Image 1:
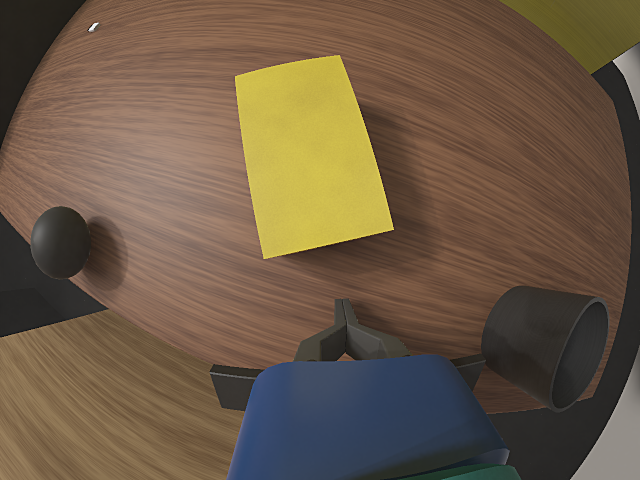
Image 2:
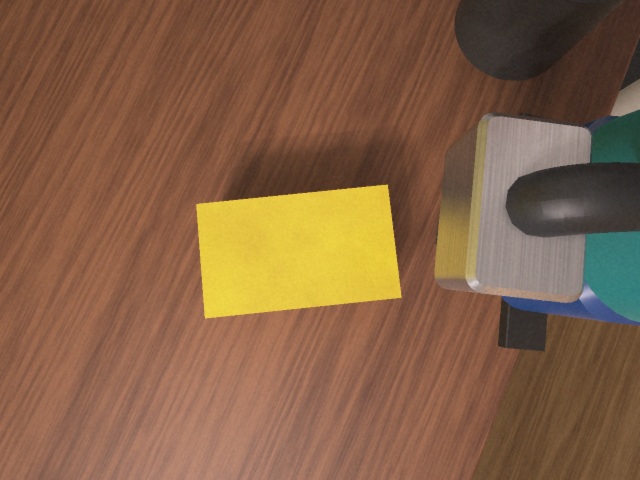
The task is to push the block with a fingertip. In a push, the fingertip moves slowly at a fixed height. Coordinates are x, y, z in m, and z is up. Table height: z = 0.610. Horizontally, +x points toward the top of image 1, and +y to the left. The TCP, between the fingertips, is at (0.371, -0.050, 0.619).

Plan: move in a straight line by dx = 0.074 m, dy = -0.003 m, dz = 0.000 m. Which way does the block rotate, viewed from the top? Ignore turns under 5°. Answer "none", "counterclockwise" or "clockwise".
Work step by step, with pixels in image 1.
The push goes from (341, 312) to (346, 196).
In image 1, it goes mostly up.
The center of mass is at (307, 156). Projected to the push's height, it's at (308, 164).
The push's line passes right of the center of mass.
Pushing up, right of the center of mass, turns it counterclockwise.
Answer: counterclockwise
